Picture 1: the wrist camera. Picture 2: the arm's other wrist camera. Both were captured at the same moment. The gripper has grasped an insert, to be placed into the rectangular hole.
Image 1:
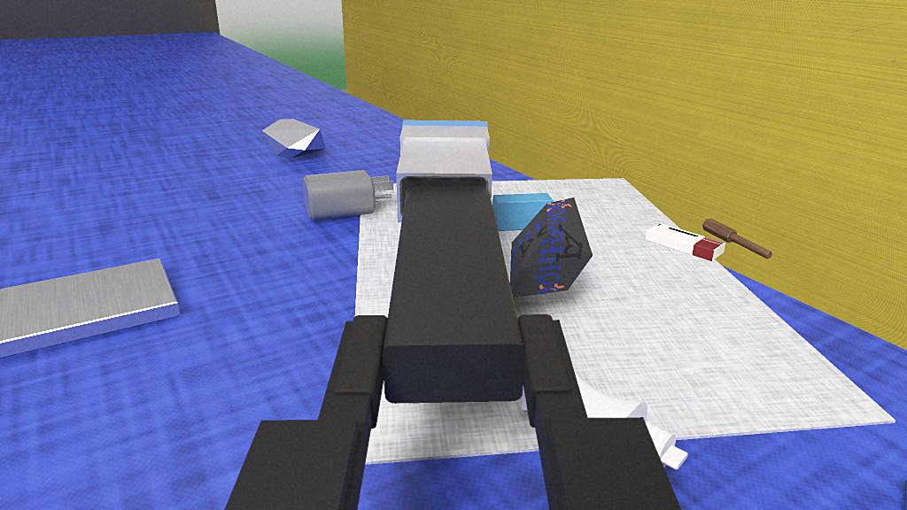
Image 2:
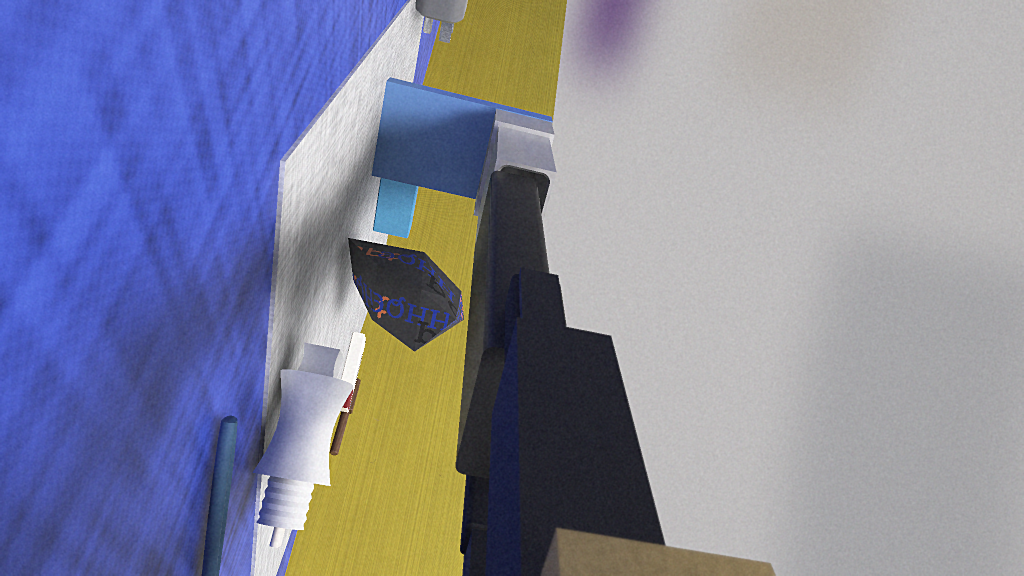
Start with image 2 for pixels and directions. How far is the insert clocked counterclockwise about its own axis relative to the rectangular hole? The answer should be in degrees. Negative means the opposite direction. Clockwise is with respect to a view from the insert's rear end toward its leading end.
1

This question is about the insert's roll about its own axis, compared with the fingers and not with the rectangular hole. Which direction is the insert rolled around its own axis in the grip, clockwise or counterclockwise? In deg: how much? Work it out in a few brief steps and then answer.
Across its leading end, its midline runs from (482, 213) to (527, 223)
Square in the fingers, that would run from (482, 213) to (527, 223)
So it's rolled about 0°
Final answer: 0°

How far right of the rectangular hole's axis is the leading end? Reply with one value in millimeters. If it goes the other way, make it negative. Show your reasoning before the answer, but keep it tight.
Leading end at (505, 218), rectangular hole at (514, 216)
Gap along the axis ≈ 0.5 mm
Pushed straight in, it lands at (505, 218)
Its miss has a component of 8.9 px left
Scale that way ≈ 2.5 px/mm
Offset = 8.9 / 2.5 = 3.6 mm
Final answer: -3.6

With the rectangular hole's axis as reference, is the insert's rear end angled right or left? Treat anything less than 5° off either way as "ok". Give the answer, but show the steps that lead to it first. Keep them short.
Leading end at (505, 218)
50 mm back along its center line: (505, 272)
If it were straight, that would be at (504, 270)
The difference has a component of 1.0 px right
At about 2.97 px/mm, that's 1.0 / 2.97 = 0.3 mm
Its rear end leans asin(0.3 / 50) = 0° that way
Final answer: ok

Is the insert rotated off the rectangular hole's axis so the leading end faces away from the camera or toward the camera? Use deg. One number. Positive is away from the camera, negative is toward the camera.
-1
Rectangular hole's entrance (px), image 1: (444, 198)
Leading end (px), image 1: (447, 205)
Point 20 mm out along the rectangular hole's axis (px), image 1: (443, 214)
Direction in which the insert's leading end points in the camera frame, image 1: [-0.04, -0.42, 0.91]
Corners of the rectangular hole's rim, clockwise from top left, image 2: (501, 165), (549, 176), (525, 263), (480, 253)
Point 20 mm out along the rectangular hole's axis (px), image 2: (514, 234)
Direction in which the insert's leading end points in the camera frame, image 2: [-0.03, -0.45, 0.89]
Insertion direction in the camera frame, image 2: [-0.02, -0.43, 0.90]
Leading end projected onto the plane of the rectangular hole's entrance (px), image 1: (447, 205)

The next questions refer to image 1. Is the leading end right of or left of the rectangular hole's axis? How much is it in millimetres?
1.7 mm right

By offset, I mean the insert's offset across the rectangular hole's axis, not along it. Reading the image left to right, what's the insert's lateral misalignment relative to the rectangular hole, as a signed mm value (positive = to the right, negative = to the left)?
+1.7 mm
